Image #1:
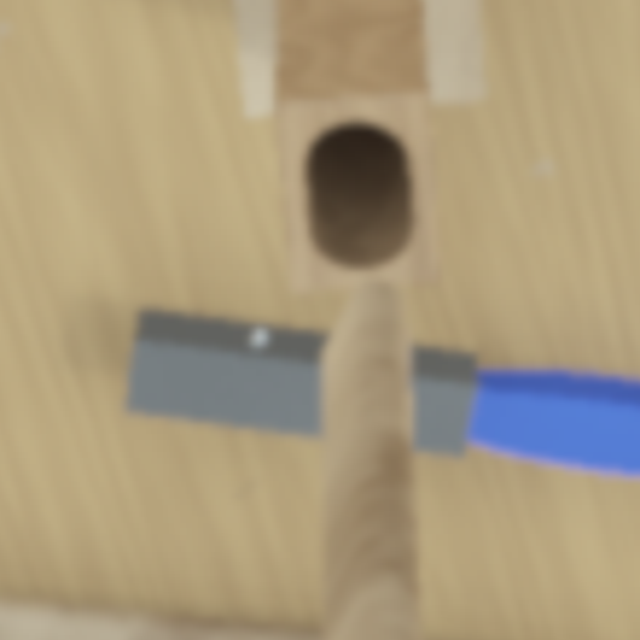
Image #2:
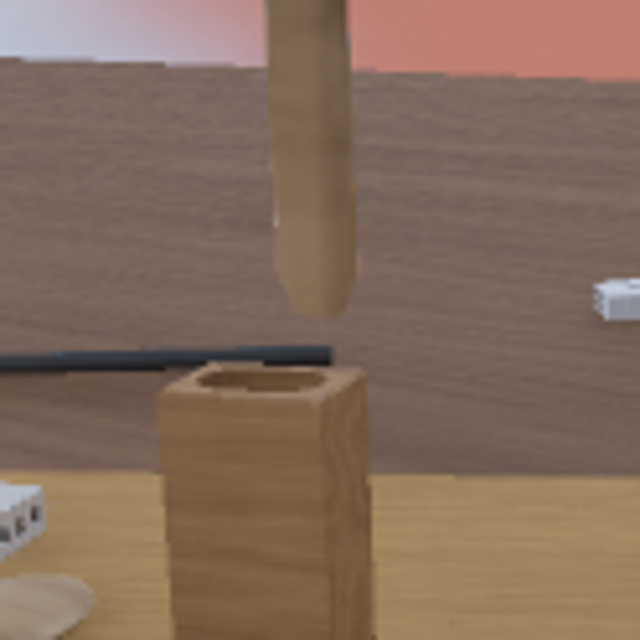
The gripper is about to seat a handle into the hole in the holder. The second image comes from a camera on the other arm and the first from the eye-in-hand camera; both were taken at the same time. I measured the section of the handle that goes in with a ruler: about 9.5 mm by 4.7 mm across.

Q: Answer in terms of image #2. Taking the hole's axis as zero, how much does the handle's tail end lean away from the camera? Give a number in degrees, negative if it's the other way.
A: 0

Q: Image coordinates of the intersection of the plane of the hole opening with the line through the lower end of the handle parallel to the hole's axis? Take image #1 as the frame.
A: (364, 266)

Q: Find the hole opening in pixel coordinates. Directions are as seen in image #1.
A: (359, 196)

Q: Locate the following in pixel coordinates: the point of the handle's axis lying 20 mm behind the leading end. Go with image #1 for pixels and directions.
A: (367, 438)

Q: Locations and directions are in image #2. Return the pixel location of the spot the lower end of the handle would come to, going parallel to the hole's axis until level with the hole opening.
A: (321, 383)

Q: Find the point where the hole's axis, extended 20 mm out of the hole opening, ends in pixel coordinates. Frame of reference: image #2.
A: (251, 174)

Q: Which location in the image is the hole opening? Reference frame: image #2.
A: (262, 380)

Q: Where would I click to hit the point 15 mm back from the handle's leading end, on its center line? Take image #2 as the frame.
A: (312, 154)

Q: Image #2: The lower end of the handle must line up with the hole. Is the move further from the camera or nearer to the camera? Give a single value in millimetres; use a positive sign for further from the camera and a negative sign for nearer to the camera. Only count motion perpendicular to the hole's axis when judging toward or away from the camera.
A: +2.6

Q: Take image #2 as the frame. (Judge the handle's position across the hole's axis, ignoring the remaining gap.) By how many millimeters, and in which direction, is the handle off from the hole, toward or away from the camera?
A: 2.6 mm toward the camera

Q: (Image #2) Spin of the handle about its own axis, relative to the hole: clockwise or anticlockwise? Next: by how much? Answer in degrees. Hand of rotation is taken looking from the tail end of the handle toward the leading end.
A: clockwise, 29 degrees

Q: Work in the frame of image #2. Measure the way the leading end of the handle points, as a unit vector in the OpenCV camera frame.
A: [0.05, 0.93, 0.35]

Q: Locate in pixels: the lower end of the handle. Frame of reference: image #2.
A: (318, 312)

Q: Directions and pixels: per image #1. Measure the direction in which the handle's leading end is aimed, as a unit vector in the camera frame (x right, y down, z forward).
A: [-0.01, -0.43, 0.90]

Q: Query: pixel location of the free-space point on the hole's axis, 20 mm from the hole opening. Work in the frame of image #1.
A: (361, 317)

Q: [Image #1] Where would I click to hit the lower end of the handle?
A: (364, 307)

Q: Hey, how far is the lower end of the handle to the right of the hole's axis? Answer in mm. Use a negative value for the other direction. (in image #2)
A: +5.8

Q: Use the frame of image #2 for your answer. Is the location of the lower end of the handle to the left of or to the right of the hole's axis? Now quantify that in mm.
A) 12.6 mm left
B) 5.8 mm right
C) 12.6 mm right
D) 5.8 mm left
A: B

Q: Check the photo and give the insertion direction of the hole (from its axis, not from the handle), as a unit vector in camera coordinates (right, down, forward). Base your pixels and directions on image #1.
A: [-0.01, -0.43, 0.90]

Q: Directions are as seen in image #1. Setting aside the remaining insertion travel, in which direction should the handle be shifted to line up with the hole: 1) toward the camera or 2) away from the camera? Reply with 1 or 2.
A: 1

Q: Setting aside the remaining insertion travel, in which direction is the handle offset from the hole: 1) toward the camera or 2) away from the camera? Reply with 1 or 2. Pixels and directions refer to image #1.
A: 2
